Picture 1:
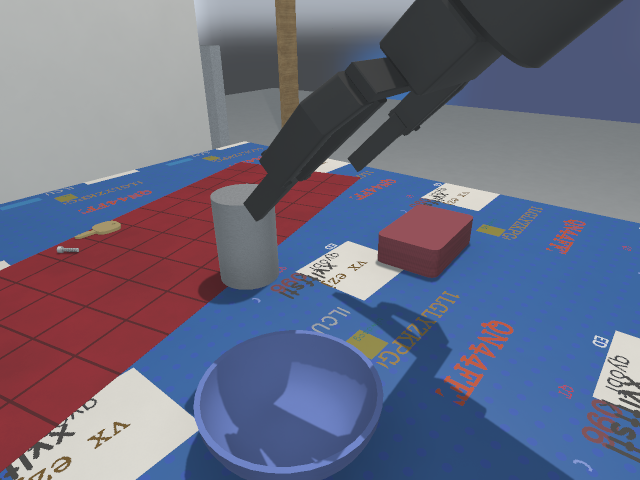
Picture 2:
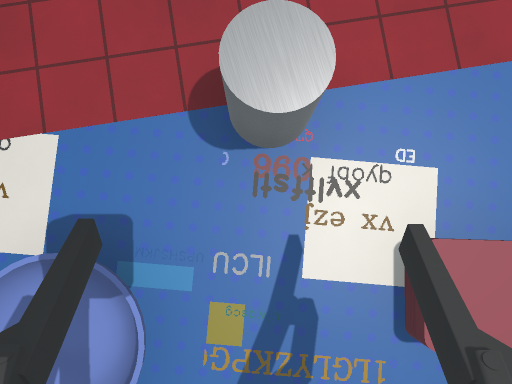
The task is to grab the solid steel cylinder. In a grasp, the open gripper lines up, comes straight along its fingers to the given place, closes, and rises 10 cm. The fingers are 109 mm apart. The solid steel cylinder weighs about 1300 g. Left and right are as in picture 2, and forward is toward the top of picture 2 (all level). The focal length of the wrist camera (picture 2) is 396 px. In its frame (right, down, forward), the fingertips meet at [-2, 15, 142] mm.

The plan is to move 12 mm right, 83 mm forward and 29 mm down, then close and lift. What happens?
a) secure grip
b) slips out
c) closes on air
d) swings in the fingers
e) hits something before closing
a

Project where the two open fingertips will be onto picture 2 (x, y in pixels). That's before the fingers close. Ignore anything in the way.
[157, 46] and [399, 50]

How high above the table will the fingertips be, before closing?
73 mm

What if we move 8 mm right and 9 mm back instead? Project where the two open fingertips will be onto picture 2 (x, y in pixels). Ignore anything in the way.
[120, 258] and [426, 263]

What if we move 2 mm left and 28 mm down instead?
[119, 231] and [373, 235]

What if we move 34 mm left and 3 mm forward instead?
[3, 223] and [308, 228]

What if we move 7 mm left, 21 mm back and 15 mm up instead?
[57, 300] and [401, 305]

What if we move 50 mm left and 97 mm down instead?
[77, 230] and [259, 233]
